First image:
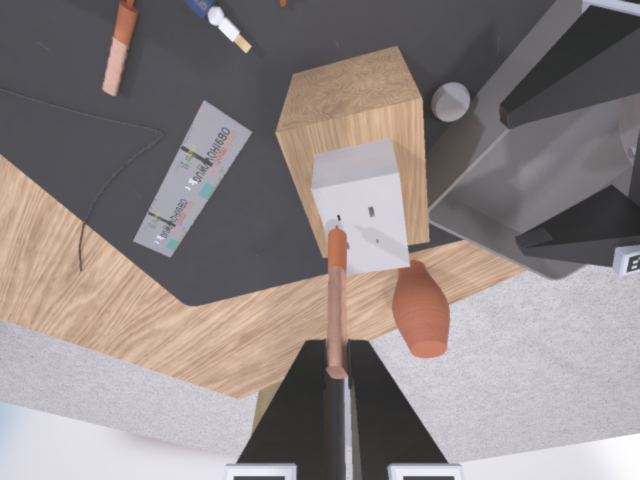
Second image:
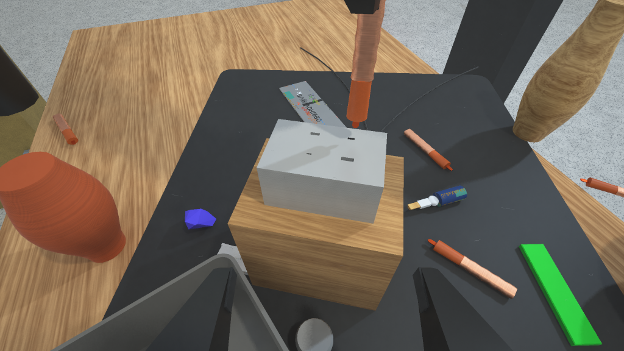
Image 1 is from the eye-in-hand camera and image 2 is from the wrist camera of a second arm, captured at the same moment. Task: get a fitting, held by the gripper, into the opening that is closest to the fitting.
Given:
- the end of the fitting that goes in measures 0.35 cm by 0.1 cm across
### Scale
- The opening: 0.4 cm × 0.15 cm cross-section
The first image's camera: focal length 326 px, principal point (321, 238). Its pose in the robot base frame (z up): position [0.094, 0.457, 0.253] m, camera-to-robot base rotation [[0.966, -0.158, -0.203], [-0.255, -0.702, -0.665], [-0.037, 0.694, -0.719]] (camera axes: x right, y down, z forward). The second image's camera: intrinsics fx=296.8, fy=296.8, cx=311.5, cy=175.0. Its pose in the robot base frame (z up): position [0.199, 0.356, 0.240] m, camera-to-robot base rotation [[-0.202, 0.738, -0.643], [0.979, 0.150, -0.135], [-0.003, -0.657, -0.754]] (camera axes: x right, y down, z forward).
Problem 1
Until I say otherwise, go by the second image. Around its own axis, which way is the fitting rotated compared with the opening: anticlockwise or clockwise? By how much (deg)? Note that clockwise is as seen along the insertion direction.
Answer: Can't tell exactly from this view: probably between 18° clockwise and 19° anticlockwise. A closer look or another angle would help.
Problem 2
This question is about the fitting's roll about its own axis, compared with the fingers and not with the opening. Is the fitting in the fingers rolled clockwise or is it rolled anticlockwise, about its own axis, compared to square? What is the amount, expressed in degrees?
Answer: Unclear from this view: probably between 13° clockwise and 24° anticlockwise. A closer look or another angle would help.
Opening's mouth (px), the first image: (338, 217)
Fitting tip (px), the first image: (337, 226)
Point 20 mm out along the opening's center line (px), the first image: (338, 245)
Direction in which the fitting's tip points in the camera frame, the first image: [0.04, -0.69, 0.72]
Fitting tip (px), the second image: (355, 127)
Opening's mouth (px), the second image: (351, 138)
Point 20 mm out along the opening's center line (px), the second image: (354, 109)
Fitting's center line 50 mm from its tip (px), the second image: (367, 35)
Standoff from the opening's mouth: 8.0 mm
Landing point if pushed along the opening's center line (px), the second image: (353, 138)
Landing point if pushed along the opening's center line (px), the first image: (337, 215)
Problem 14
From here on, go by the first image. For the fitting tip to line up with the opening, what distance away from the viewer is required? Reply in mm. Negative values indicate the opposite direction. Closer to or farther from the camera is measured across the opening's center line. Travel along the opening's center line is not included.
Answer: 1.3
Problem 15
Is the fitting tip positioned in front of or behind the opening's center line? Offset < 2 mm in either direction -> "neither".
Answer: neither
